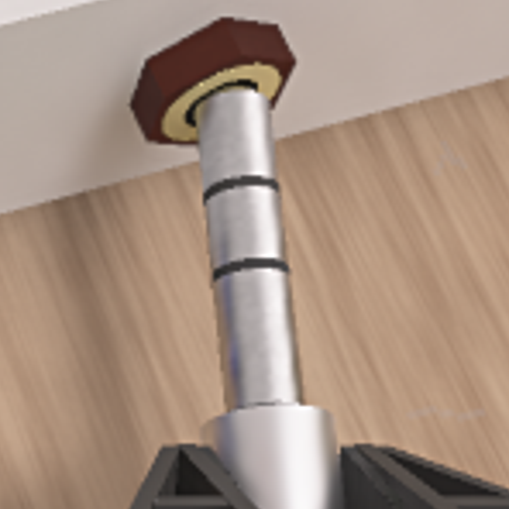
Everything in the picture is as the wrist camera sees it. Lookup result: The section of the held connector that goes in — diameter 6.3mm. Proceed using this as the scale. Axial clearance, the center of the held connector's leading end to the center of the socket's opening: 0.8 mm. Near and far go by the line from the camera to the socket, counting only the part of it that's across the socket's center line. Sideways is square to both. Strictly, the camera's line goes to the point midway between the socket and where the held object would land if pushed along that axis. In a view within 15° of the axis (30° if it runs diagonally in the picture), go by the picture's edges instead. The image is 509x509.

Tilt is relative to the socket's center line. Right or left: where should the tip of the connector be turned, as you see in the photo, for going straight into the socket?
left
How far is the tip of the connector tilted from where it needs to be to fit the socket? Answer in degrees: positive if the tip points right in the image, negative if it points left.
+17°
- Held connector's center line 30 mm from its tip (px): (267, 424)
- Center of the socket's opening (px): (220, 103)
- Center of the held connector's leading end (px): (230, 98)
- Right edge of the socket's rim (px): (257, 84)
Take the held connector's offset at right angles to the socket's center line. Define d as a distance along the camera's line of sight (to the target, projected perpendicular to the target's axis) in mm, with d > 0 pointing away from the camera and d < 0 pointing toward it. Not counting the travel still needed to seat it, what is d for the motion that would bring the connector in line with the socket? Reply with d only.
2
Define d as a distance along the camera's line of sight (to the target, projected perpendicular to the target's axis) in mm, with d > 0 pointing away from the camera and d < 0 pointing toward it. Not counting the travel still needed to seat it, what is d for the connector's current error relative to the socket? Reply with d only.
-2
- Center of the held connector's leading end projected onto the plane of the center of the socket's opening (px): (227, 91)
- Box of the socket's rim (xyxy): [183, 78, 258, 126]
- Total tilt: 17°
